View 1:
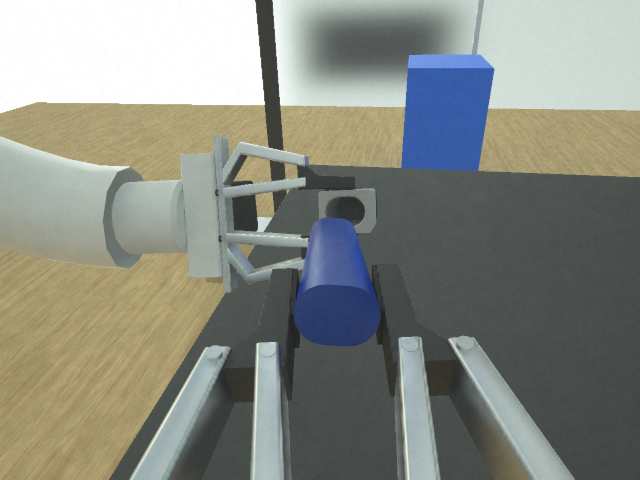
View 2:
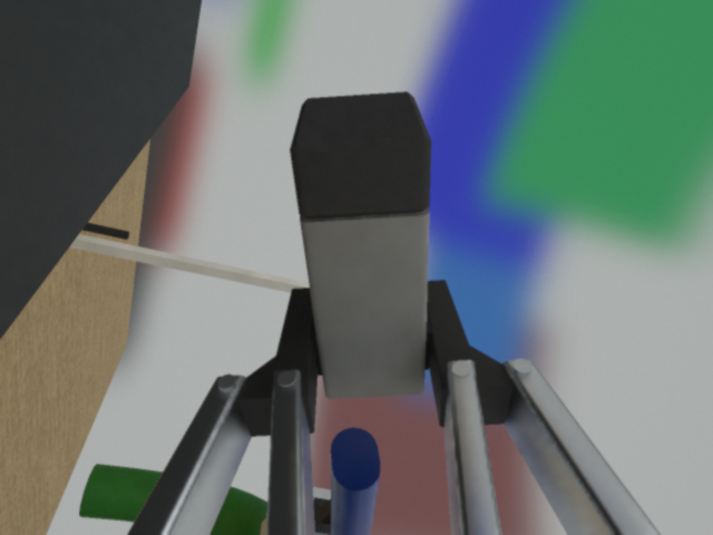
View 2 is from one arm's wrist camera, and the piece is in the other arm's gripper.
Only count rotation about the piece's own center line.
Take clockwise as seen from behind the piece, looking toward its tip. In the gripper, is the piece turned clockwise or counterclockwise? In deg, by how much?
clockwise, 6 deg
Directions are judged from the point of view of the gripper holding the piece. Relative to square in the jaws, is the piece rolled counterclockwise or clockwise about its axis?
clockwise
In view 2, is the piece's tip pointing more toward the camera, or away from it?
toward
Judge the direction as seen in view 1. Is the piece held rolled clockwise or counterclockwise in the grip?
clockwise
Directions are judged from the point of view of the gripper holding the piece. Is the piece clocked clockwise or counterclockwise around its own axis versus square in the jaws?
clockwise
